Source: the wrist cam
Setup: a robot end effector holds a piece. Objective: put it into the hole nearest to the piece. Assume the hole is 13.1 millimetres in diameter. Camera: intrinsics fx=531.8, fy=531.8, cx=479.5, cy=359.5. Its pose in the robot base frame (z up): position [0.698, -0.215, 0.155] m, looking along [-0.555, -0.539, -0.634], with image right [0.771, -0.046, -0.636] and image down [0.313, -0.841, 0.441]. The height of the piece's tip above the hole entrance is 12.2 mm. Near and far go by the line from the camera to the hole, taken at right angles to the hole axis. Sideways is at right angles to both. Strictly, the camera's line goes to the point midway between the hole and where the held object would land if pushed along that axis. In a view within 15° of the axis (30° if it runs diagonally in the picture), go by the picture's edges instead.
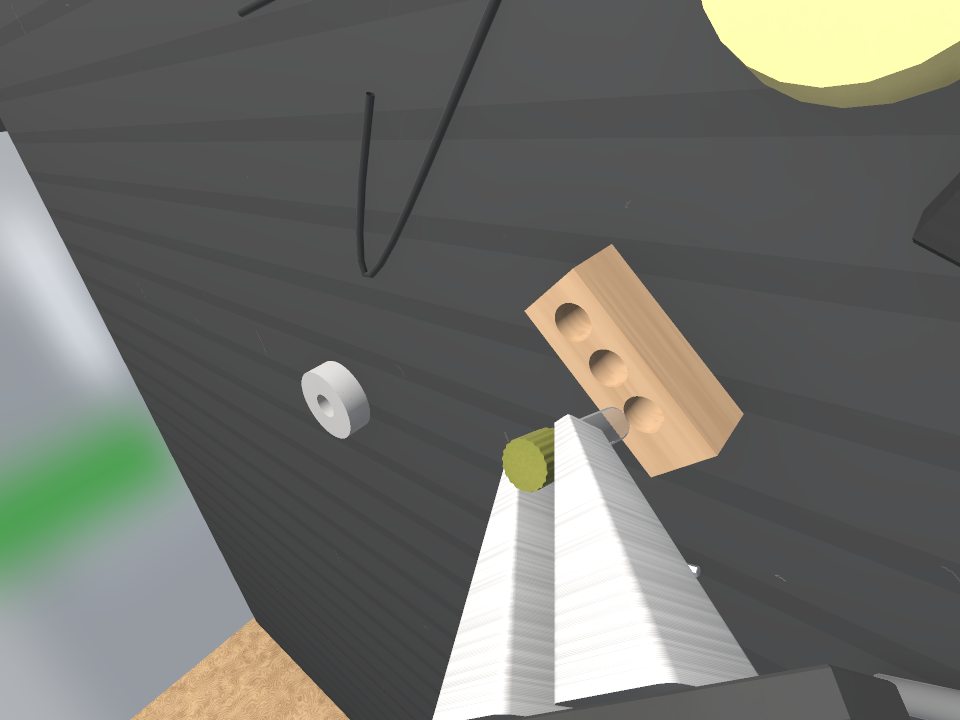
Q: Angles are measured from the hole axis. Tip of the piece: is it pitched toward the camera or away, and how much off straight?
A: Away, 17°

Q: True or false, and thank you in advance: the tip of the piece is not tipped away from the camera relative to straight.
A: False

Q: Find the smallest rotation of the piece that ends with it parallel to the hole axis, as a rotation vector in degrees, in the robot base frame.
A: [20, 2, 0]

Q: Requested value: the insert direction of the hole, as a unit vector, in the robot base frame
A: [0.00, 0.00, -1.00]

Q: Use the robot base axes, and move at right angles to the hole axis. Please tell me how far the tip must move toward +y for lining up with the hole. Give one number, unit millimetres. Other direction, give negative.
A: -3.0

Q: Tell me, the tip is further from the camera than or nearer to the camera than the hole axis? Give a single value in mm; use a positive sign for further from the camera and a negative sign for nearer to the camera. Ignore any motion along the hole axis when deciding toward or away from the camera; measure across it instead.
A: -1.2

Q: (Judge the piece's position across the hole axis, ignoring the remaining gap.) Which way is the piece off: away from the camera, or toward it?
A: toward

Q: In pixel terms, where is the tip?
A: (614, 423)

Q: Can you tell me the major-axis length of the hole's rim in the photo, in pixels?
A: 45

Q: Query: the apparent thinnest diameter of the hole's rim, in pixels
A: 32

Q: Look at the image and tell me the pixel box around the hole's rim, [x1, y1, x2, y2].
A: [623, 396, 664, 433]

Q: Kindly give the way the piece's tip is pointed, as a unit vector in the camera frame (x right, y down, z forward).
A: [0.64, -0.12, 0.76]

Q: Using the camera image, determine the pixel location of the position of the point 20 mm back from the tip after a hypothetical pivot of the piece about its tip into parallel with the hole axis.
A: (579, 461)

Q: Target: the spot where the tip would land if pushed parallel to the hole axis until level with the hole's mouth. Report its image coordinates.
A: (633, 402)
